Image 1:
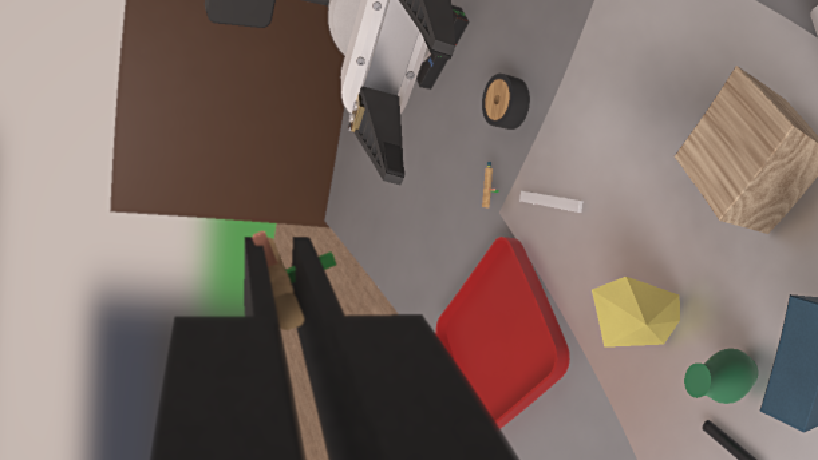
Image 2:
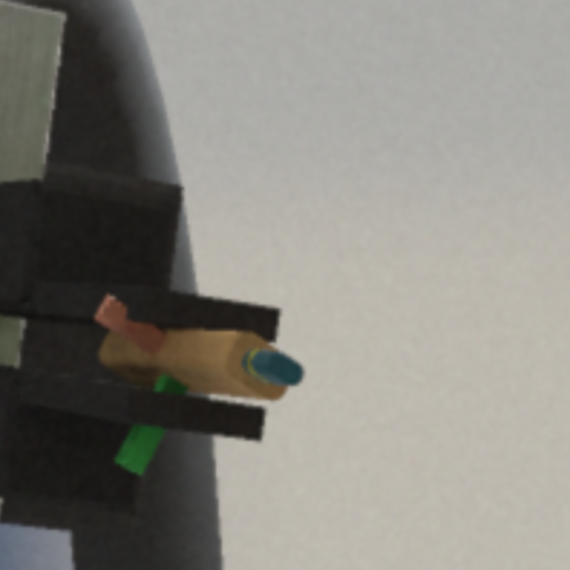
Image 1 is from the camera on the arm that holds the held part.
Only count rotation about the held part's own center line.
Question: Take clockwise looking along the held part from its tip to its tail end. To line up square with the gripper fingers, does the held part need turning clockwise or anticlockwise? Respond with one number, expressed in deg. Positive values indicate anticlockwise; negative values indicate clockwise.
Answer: 23
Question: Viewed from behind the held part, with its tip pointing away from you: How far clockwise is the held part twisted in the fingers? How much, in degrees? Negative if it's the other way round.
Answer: -23
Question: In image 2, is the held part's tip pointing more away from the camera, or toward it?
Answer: Toward
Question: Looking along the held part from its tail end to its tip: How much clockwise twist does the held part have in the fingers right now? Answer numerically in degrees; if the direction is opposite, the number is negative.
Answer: -23
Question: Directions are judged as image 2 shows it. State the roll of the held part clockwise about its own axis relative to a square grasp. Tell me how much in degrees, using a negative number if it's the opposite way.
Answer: 23
